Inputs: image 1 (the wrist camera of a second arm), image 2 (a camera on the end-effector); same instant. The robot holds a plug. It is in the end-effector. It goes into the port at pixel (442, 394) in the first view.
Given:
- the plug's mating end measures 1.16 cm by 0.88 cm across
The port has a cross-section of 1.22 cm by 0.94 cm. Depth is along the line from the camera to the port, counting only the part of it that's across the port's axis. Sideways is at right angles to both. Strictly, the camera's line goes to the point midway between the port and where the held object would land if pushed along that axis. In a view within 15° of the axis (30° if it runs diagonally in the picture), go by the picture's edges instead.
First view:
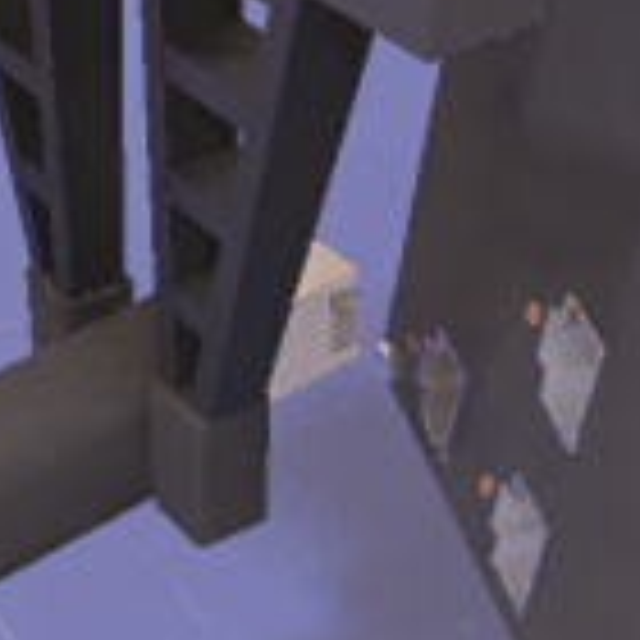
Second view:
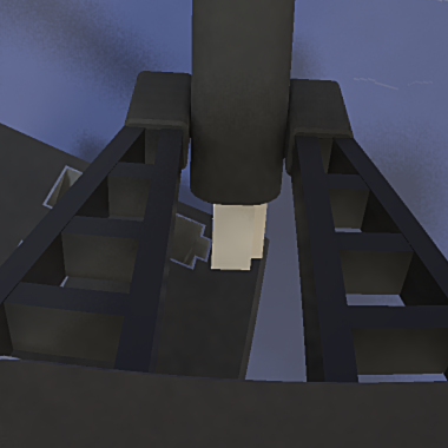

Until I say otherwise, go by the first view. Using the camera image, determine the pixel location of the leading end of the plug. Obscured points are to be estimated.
(340, 297)

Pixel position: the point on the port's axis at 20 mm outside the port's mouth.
(268, 415)

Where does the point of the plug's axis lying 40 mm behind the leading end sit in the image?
(30, 459)

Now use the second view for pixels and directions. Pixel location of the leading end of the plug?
(230, 250)

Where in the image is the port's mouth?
(180, 238)

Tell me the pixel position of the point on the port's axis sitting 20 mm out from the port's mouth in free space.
(218, 166)

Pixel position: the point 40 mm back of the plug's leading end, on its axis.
(241, 34)

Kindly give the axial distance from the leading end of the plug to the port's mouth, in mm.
10.5 mm

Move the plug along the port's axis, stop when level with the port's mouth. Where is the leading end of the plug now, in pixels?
(208, 285)

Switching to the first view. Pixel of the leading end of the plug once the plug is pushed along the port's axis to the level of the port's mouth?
(432, 286)

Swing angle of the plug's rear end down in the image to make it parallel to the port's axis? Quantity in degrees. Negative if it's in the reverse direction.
-18.9

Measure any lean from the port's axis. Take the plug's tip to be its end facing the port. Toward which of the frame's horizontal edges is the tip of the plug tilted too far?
Toward the top edge

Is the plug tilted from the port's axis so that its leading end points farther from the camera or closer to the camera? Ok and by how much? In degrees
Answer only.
farther, 11.3°

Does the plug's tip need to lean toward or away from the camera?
It needs to lean toward the camera.

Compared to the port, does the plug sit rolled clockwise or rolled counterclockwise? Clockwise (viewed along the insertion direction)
counterclockwise

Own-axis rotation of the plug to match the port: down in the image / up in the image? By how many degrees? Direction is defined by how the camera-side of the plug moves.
down, 7.4°

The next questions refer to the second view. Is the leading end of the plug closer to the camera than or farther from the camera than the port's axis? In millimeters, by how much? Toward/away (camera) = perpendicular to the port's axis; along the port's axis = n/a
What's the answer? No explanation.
closer, 7.5 mm

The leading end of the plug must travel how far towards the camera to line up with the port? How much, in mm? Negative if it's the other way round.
-7.5

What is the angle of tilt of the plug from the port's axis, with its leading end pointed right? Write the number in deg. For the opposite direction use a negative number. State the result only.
21.7
